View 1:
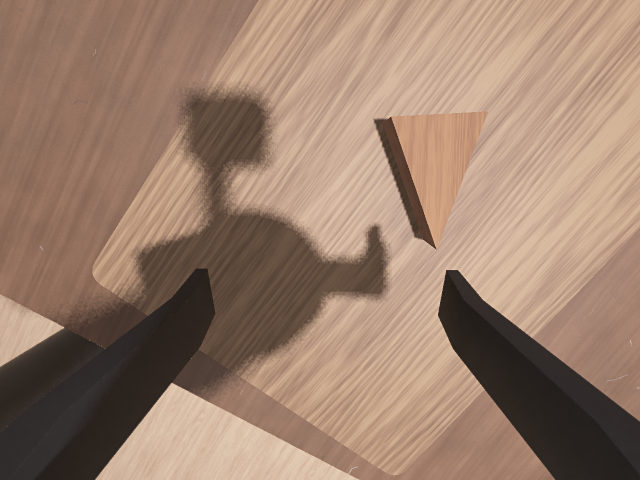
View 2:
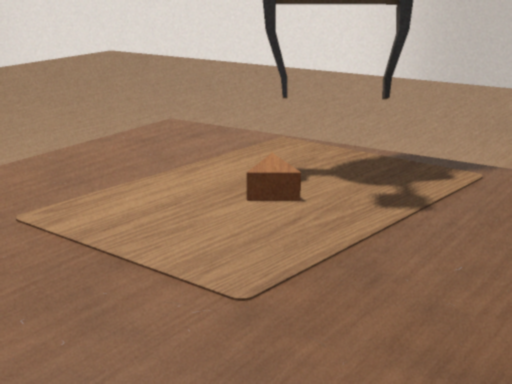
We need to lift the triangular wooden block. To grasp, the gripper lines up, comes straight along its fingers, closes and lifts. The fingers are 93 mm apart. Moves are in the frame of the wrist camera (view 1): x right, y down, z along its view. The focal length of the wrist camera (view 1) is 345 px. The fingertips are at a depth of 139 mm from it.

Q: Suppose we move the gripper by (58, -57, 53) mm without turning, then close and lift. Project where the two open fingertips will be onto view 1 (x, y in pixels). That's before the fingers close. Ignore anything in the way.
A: (345, 176) and (513, 176)

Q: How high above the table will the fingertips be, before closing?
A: 16 mm

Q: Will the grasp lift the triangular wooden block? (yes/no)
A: yes
